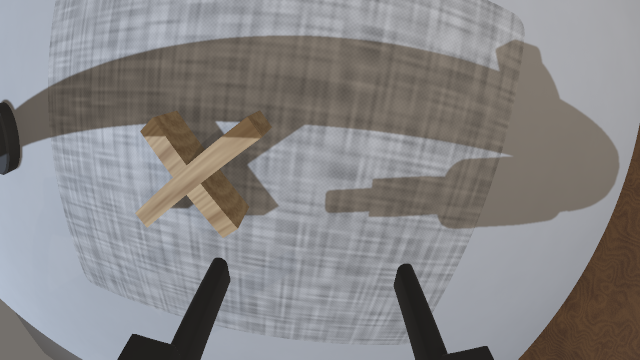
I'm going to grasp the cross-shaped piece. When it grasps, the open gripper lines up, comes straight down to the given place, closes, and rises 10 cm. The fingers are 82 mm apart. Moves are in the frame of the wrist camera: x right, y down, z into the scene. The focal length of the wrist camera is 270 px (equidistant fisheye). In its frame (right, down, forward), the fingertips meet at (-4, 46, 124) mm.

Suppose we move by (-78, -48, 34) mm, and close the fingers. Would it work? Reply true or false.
true

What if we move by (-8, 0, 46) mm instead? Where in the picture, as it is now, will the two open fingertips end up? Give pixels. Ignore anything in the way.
(239, 248) and (364, 253)
